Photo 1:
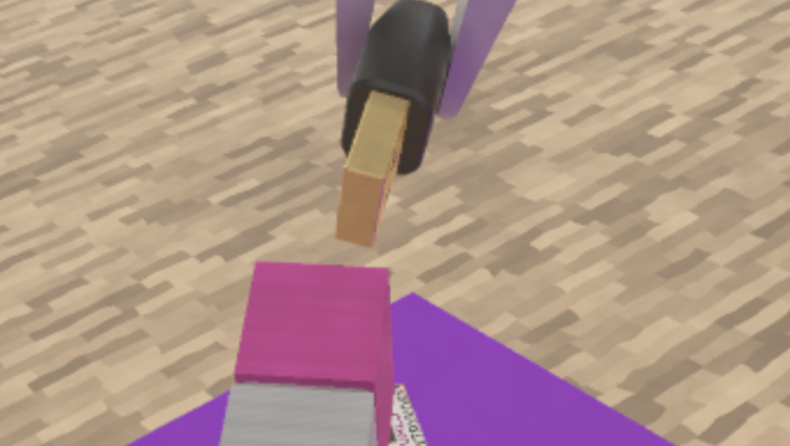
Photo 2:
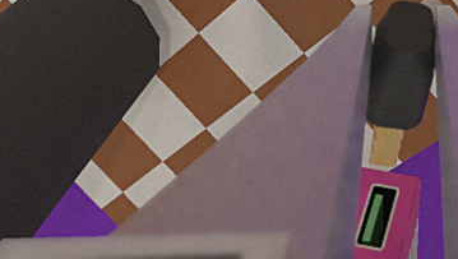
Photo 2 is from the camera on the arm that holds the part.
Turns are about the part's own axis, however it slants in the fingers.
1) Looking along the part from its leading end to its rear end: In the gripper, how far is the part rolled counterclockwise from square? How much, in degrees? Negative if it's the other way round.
+3
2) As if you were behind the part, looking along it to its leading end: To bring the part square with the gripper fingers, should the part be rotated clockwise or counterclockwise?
Counterclockwise
